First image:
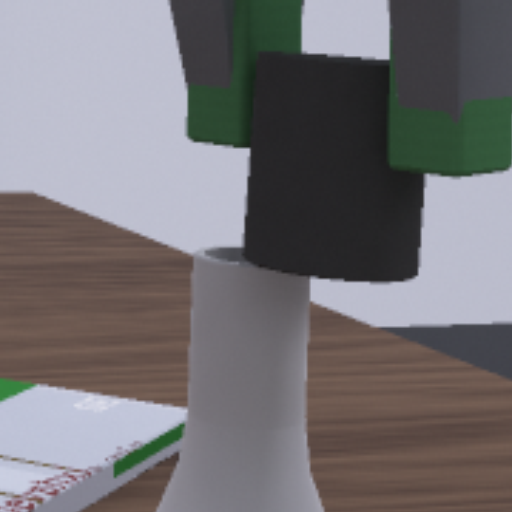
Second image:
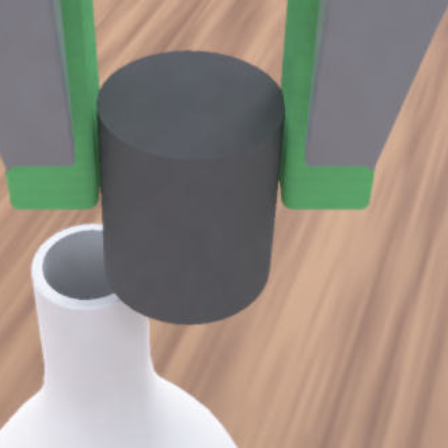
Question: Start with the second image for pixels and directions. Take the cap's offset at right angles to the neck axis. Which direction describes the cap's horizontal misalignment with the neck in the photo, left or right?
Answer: Right

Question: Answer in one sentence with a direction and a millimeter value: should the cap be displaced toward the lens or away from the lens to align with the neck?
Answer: It should be displaced 1.1 mm away from the lens.

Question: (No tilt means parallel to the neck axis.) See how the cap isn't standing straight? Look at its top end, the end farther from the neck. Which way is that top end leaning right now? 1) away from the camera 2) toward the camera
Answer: 1
